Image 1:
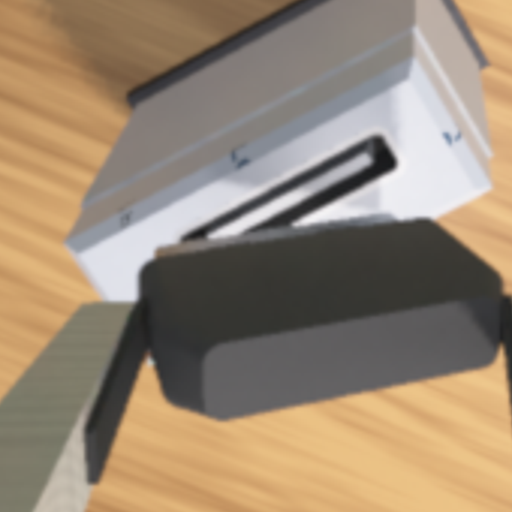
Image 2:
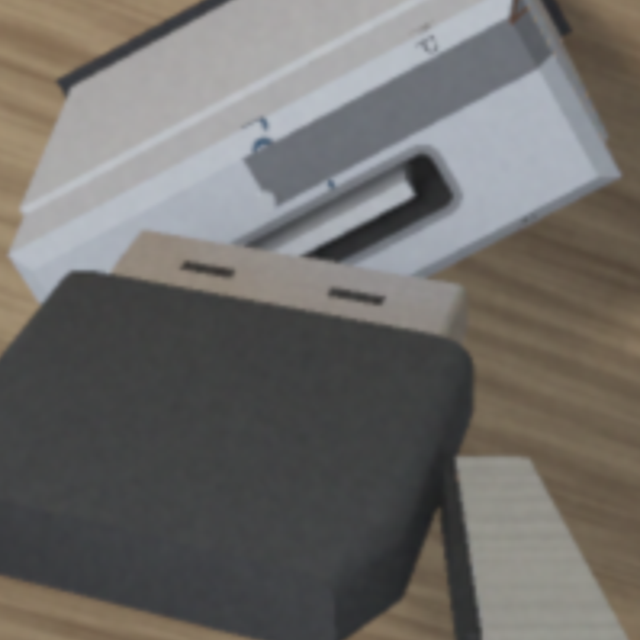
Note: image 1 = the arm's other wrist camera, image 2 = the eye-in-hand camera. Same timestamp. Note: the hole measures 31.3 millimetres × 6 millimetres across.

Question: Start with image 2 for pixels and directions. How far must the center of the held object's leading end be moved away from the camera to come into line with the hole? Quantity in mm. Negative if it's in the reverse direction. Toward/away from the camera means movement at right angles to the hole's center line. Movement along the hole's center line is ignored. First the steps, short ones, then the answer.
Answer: Image 2: leading end at [299, 279], hole at [295, 252]
Image 1: leading end at [278, 248], hole at [288, 202]
Let g be the gap along the axis, d the offset away from image 2's camera, and s the offset to the right in image 2
s ≈ 0.4 mm
In image 2 it looks 2.4 mm out along the axis: 0.42 g + 0.91 d = 2.4
In image 1 it looks 5.7 mm out along the axis: 0.47 g - 0.87 d + 0.17 s = 5.7
Solving: g = 9.1 mm, d = -1.6 mm
So: 1.6

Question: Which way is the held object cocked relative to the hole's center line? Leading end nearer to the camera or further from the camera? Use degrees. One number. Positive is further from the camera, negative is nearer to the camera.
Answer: -12

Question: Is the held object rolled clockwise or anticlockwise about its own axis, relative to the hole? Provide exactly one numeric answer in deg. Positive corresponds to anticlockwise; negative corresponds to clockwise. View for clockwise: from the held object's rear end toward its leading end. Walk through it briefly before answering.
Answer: Across its leading end, its midline runs from [140, 251] to [468, 310]
Matched to the hole, that would run from [165, 321] to [445, 233]
So it's rolled about 29° clockwise
So: -29
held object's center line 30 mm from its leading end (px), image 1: [345, 338]
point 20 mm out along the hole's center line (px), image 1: [270, 284]
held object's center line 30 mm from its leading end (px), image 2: [158, 522]
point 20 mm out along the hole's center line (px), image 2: [293, 357]
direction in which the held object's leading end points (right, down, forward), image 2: [0.32, -0.38, 0.87]
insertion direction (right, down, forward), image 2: [-0.02, -0.21, 0.98]
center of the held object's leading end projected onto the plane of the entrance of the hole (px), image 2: [299, 236]
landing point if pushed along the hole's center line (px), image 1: [285, 213]
